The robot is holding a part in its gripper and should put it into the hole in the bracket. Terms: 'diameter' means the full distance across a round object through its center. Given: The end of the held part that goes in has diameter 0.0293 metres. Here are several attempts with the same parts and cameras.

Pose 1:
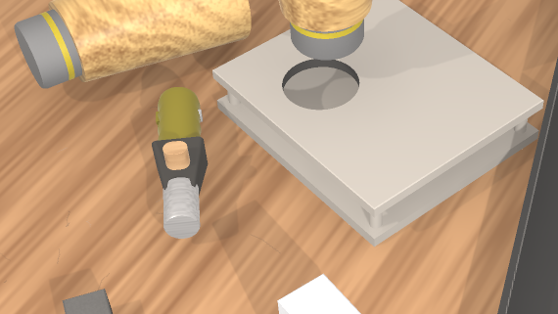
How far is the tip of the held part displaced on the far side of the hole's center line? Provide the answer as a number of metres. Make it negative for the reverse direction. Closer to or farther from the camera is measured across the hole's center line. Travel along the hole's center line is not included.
0.0058
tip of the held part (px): (327, 37)

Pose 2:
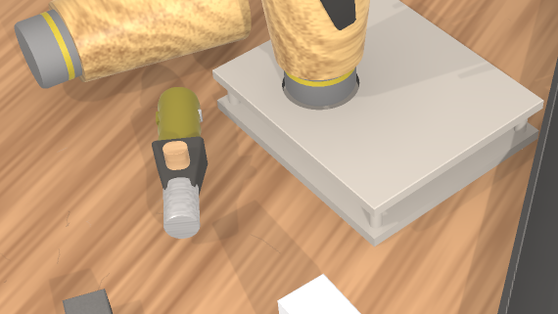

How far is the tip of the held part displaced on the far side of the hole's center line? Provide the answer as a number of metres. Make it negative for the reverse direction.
0.0001
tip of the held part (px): (320, 83)

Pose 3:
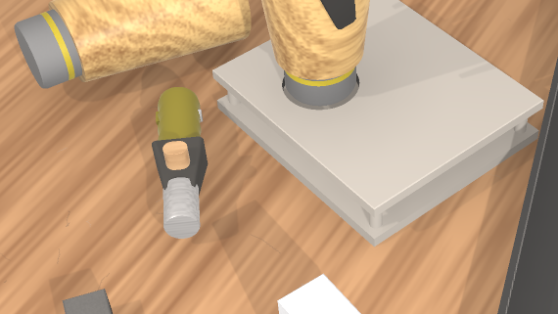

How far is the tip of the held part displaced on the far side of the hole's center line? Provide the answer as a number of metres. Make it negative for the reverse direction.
0.0000
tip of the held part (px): (320, 82)

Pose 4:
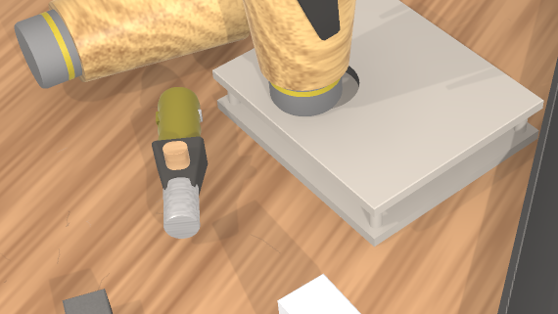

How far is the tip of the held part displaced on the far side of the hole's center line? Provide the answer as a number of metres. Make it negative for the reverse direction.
-0.0062
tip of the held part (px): (306, 93)

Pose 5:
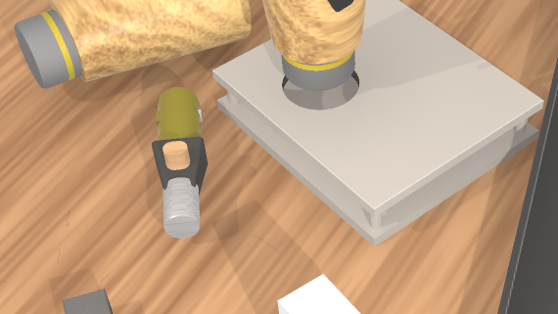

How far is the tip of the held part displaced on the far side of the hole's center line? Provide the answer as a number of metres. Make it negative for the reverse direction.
0.0009
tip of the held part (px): (318, 67)

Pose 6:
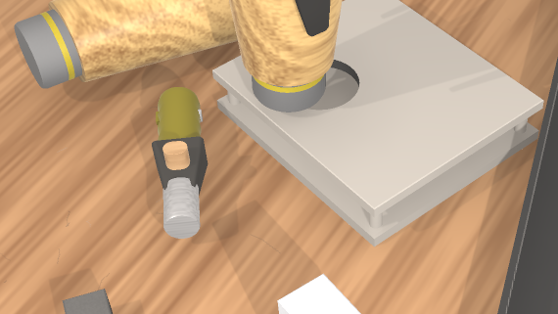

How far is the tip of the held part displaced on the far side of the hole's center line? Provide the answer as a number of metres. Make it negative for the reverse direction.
-0.0079
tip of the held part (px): (289, 88)

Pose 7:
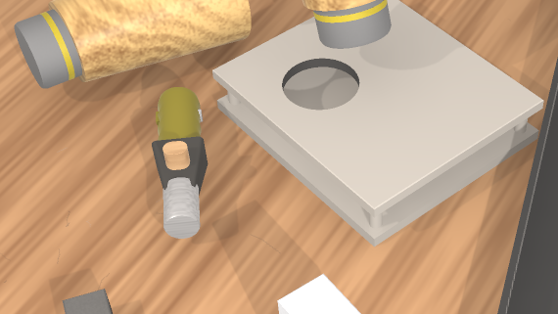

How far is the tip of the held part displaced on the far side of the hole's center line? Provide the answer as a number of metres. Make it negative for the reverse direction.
0.0077
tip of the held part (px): (355, 34)

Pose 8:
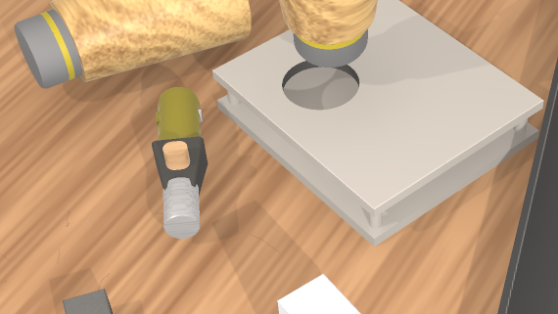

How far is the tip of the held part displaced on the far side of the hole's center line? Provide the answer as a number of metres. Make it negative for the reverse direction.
0.0022
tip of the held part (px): (330, 41)
